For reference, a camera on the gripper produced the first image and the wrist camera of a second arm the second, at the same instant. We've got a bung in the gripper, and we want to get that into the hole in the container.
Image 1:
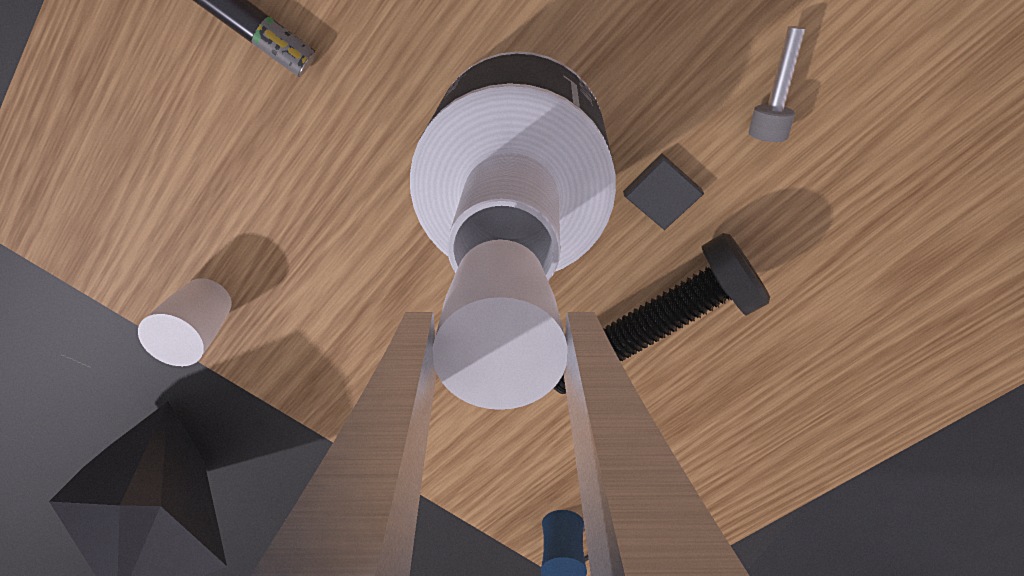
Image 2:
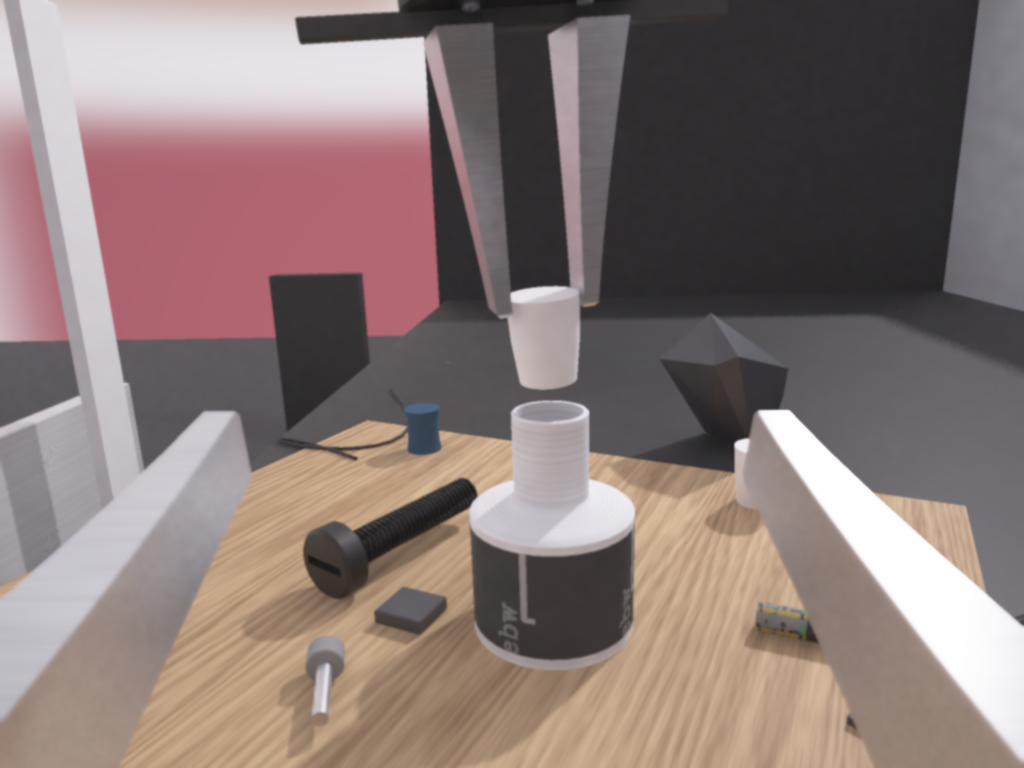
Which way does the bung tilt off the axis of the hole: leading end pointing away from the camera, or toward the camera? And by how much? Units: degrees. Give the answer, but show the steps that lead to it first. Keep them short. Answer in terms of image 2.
If it were straight, the bung would be seen about 76° from end-on
It's seen about 71° from end-on
Its back end leans 76 - 71 = 5° toward the camera, so its leading end points away from the camera
So: away, 5°

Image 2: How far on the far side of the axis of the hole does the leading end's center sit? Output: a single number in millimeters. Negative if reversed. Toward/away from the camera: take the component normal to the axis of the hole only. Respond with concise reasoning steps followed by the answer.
Image 2: leading end at (548, 379), hole at (549, 411)
Image 1: leading end at (500, 279), hole at (503, 251)
Let g be the gap along the axis, d the offset away from image 2's camera, and s the offset to the right in image 2
s ≈ -0.3 mm
In image 2 it looks 11.2 mm out along the axis: 0.96 g + 0.29 d = 11.2
In image 1 it looks 6.4 mm out along the axis: 0.48 g + 0.87 d - 0.14 s = 6.4
Solving: g = 11.4 mm, d = 1.0 mm
So: +1.0

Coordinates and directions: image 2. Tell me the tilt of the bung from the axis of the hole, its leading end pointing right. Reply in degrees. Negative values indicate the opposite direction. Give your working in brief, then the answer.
Leading end at (548, 379)
30 mm back along its center line: (542, 296)
If it were straight, that would be at (546, 294)
The difference has a component of 4.7 px left
At about 2.94 px/mm, that's 4.7 / 2.94 = 1.6 mm
Its back end leans asin(1.6 / 30) = 3° that way, so its leading end points right
So: +3

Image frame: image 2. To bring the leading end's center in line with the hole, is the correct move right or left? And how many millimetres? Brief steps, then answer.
Leading end at (548, 379), hole at (549, 411)
Gap along the axis ≈ 11.4 mm
Pushed straight in, it lands at (548, 410)
Its miss has a component of 0.9 px left
Scale that way ≈ 2.81 px/mm
Offset = 0.9 / 2.81 = 0.3 mm
So: right, 0.3 mm

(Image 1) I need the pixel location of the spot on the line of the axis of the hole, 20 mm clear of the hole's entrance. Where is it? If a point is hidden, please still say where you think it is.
(497, 295)

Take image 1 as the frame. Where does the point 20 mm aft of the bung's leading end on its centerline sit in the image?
(500, 326)

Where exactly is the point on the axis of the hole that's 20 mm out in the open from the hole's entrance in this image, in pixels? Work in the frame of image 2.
(548, 356)

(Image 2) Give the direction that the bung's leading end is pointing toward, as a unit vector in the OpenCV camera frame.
[0.09, 0.94, 0.32]

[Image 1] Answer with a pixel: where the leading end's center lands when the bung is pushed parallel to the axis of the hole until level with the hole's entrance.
(503, 255)
